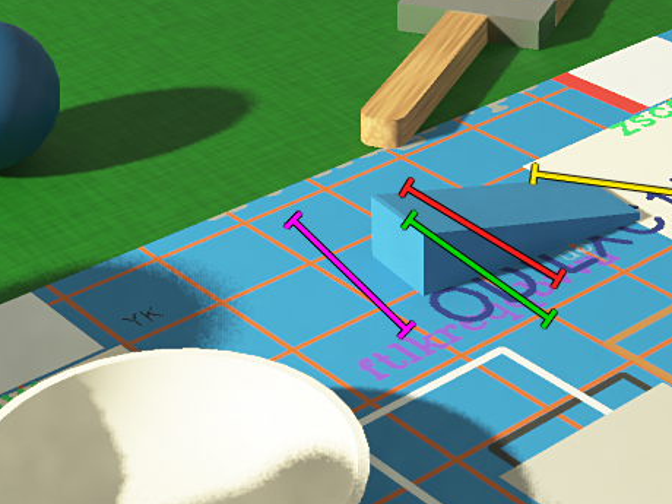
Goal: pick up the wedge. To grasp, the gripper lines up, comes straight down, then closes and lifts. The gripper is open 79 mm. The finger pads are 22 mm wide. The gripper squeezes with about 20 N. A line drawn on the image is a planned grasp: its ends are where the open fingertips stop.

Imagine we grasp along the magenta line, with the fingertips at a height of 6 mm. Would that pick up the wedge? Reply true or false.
false
